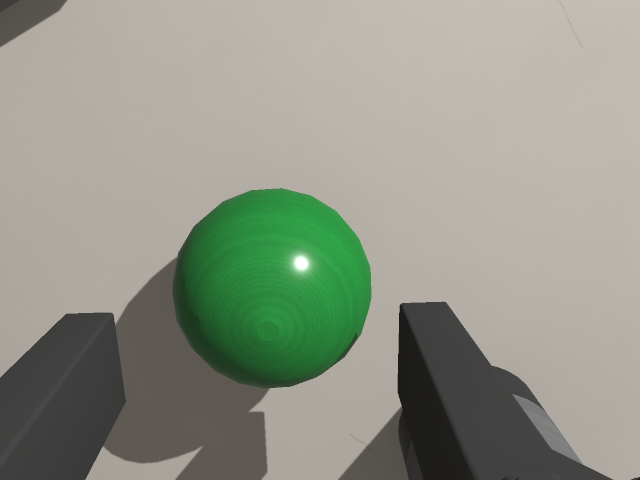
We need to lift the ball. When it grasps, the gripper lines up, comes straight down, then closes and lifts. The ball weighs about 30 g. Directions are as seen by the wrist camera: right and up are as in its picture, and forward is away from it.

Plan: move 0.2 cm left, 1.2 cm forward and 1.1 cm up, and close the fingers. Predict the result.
It's held firmly, and lifts cleanly.

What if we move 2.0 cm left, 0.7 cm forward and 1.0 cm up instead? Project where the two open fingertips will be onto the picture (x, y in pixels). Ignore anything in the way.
[35, 304] and [300, 296]

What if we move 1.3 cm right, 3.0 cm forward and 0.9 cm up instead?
[210, 298] and [430, 291]

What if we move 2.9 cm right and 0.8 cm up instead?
[261, 322] and [538, 313]

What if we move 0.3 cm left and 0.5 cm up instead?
[107, 336] and [385, 327]
